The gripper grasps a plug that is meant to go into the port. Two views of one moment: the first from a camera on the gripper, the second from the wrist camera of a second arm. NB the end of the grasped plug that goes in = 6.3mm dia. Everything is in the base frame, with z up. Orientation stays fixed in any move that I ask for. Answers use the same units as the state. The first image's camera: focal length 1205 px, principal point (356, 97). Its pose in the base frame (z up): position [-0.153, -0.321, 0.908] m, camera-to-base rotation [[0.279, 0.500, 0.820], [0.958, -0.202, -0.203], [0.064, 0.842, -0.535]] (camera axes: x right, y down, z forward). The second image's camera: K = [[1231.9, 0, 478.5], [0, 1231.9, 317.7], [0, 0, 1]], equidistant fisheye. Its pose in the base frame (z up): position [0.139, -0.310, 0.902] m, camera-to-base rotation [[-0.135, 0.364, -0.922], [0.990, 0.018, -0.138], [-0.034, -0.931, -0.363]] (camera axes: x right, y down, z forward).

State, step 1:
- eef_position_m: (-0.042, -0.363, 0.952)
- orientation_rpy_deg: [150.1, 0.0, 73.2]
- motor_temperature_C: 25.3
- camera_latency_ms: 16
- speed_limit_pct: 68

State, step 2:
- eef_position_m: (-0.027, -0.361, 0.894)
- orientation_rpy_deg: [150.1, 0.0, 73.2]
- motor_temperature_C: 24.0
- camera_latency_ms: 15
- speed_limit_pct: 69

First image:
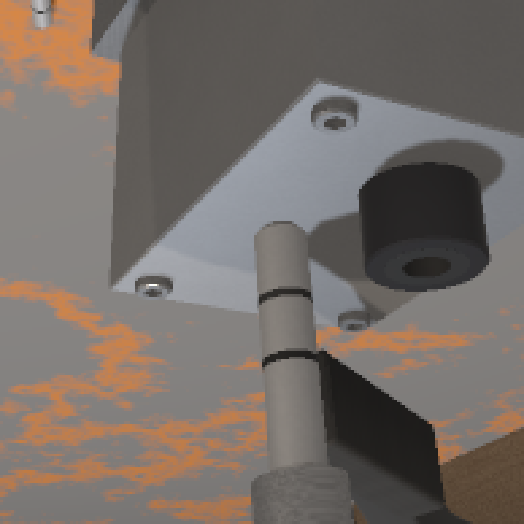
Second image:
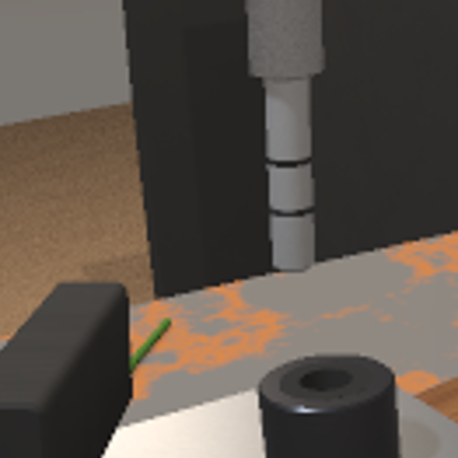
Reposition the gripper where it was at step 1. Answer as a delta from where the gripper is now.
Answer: (-0.015, -0.002, 0.058)
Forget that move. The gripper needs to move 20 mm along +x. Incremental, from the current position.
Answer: (0.020, 0.000, 0.000)
